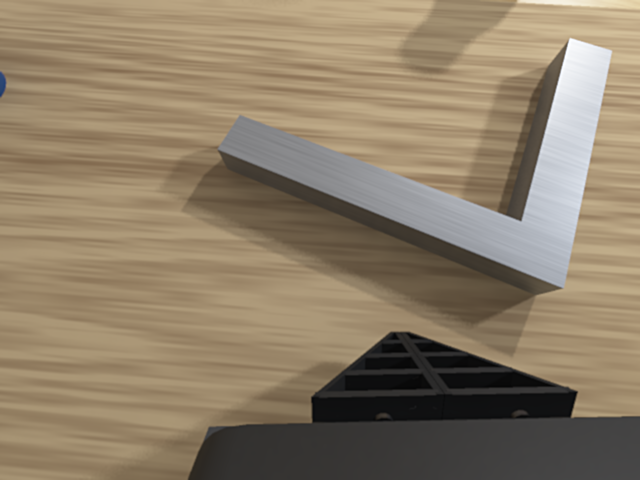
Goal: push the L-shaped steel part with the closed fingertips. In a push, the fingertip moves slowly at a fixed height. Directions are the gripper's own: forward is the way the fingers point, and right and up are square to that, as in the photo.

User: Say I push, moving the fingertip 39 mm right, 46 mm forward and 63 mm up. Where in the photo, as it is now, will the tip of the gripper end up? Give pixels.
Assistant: (462, 178)

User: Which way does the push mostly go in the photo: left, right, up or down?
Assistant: up

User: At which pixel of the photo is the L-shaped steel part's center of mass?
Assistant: (459, 173)

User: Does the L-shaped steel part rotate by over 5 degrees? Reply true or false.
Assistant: false

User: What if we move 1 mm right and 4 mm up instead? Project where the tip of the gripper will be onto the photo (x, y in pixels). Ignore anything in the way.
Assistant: (402, 338)

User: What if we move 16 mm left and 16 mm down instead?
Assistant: (359, 379)

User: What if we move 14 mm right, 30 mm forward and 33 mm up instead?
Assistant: (415, 247)

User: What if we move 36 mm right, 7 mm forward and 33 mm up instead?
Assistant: (487, 264)
